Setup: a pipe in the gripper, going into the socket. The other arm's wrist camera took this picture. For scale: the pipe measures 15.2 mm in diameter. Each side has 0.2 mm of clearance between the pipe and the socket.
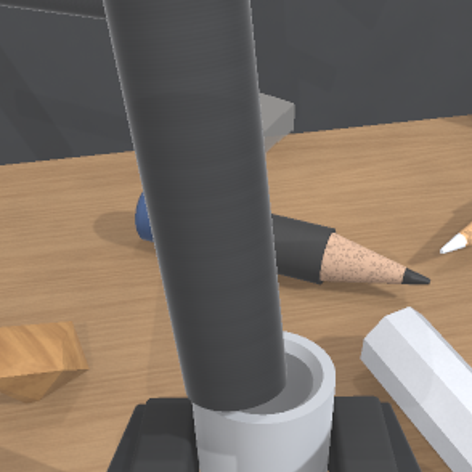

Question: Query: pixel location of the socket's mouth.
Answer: (262, 373)

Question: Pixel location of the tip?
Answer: (236, 381)

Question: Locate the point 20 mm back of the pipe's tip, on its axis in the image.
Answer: (215, 250)

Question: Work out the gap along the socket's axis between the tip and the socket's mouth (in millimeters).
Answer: 1.5

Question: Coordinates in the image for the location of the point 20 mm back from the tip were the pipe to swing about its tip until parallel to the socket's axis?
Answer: (230, 260)

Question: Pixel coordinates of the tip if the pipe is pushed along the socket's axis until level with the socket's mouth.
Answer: (236, 389)

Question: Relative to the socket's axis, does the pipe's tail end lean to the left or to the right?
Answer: left

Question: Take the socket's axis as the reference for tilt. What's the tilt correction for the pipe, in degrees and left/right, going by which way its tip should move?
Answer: 6° left

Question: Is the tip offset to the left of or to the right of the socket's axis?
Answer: left

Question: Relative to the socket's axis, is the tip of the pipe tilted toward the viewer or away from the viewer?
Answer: toward

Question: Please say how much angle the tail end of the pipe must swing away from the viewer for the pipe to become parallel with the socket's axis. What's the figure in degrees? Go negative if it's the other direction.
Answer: -9

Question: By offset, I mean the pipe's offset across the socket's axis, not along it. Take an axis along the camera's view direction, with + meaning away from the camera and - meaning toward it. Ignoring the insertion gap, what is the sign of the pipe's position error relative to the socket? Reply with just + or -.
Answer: -
